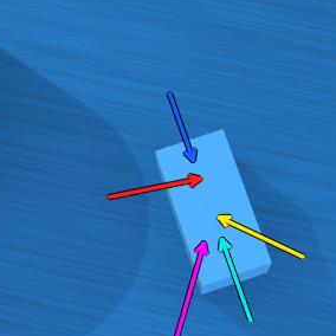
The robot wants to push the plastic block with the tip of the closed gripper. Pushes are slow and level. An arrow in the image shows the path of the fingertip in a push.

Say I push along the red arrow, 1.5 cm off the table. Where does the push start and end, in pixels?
From (109, 197) to (199, 178)

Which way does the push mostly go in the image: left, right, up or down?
right

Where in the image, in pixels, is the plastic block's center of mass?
(212, 213)

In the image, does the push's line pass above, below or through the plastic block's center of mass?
Above it

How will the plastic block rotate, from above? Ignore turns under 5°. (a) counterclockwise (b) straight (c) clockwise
c
